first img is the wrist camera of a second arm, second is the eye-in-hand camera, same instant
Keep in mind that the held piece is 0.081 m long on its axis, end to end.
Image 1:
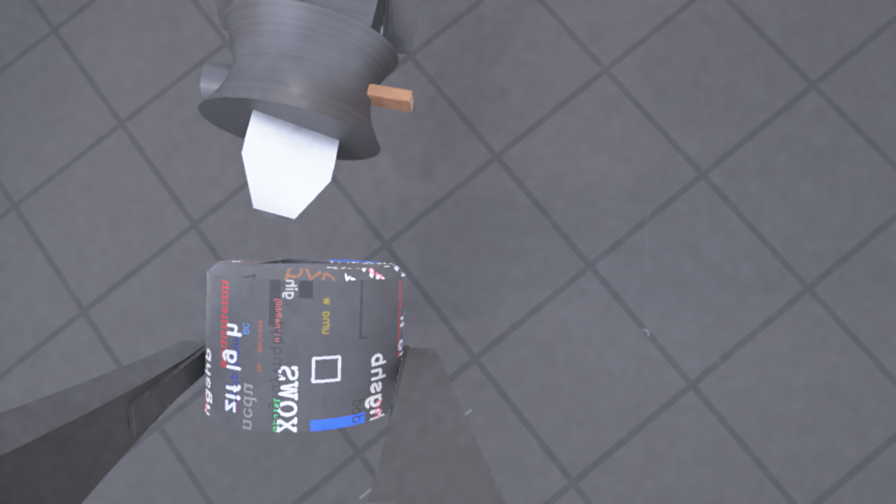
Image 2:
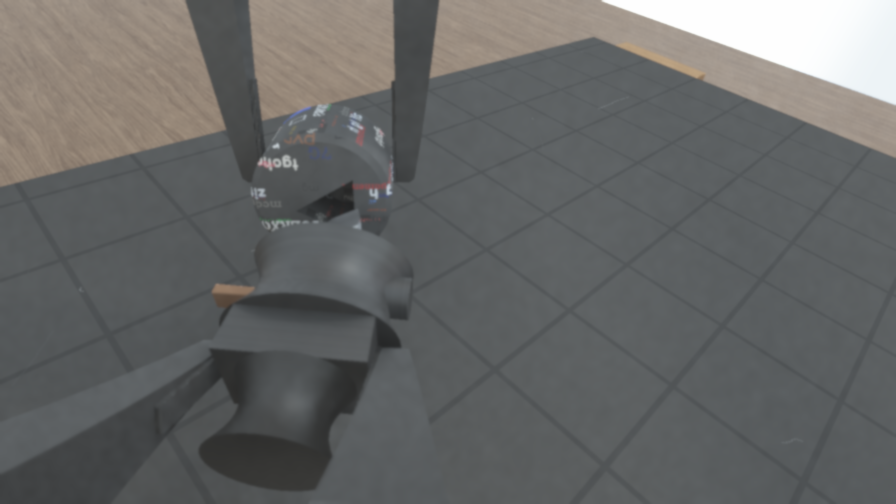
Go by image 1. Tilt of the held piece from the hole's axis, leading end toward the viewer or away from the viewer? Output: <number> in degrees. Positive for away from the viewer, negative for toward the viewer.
-9
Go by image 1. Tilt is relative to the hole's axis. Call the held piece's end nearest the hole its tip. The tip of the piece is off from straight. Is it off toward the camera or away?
toward
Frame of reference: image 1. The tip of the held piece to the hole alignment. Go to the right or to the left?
right
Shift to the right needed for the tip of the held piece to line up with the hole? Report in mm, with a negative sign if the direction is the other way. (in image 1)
6.8
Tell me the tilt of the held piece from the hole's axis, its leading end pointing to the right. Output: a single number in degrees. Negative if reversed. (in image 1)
-11
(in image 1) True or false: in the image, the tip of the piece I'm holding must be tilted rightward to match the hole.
True
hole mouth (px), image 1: [298, 262]
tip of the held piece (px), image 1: [271, 214]
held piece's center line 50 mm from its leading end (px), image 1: [314, 36]
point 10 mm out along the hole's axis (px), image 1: [299, 223]
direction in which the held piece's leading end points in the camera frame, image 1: [-0.17, 0.97, -0.17]
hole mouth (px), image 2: [335, 210]
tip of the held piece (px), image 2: [350, 220]
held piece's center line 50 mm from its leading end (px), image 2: [308, 345]
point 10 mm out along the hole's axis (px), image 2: [332, 224]
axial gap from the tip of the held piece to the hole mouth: 11.8 mm
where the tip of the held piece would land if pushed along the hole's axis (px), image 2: [353, 203]
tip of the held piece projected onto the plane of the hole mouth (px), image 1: [270, 261]
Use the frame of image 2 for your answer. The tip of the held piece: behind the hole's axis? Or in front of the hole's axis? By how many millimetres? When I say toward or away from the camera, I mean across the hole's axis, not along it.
in front, 4.2 mm
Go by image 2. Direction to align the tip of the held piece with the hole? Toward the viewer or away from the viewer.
away
